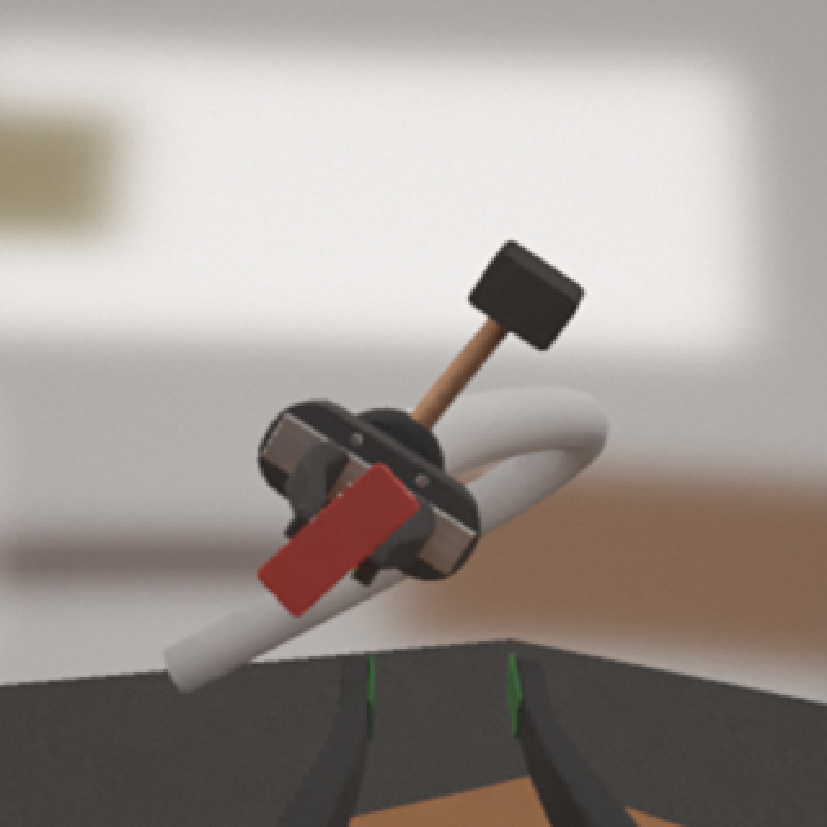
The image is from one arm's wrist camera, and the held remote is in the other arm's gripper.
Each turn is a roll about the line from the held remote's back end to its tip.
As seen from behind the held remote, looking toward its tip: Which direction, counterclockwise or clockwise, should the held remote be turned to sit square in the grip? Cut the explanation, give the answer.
clockwise
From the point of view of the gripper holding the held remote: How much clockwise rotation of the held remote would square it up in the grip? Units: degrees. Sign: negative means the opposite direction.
15
